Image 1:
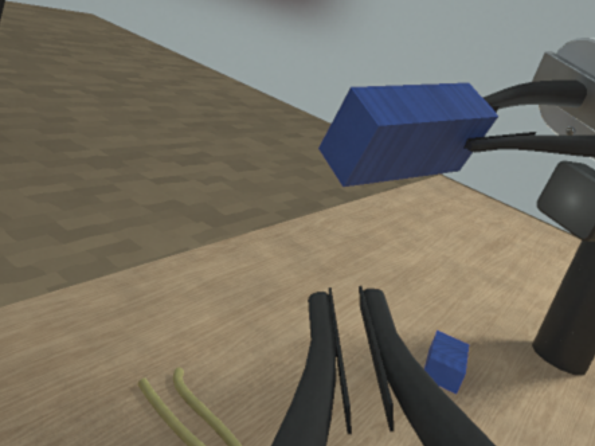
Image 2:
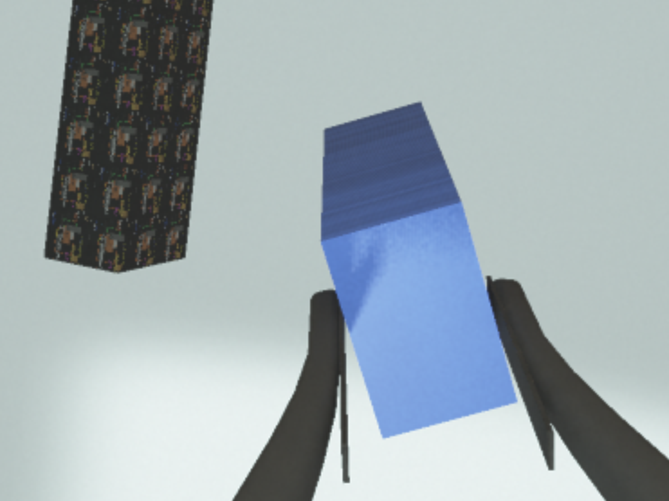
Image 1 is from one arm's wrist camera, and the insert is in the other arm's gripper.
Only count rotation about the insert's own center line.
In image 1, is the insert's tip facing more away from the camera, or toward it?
toward

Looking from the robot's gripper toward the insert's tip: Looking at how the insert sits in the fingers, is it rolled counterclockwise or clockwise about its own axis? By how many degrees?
counterclockwise, 13°
